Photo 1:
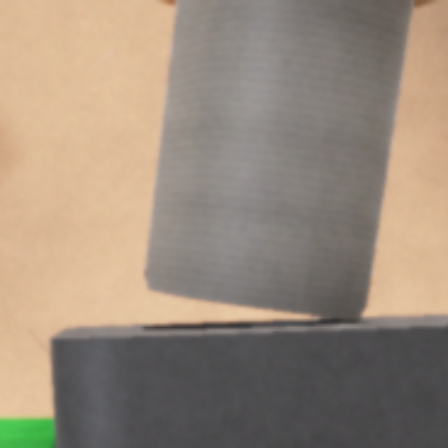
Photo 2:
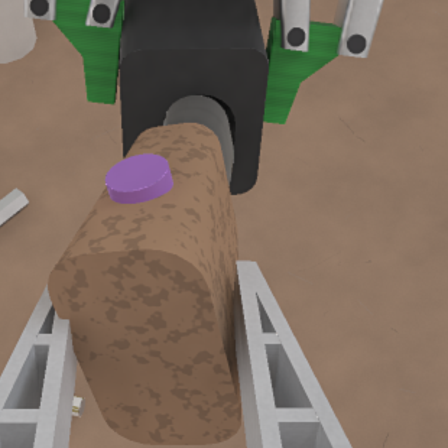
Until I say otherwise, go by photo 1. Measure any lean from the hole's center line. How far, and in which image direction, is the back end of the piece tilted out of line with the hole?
9° to the right

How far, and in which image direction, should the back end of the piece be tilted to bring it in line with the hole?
9° to the left

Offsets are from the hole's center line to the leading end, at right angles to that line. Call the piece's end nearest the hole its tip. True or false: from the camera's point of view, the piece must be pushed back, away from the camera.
True

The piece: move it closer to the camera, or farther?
Farther
